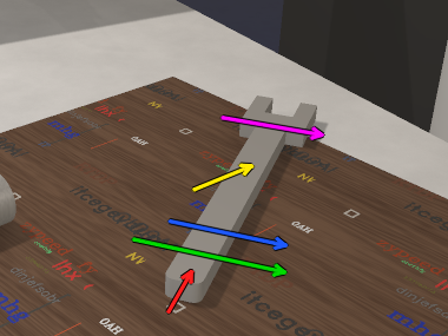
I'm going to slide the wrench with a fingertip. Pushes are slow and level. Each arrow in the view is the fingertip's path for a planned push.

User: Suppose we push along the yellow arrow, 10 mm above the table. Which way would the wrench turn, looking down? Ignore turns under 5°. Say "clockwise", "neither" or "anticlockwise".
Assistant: neither
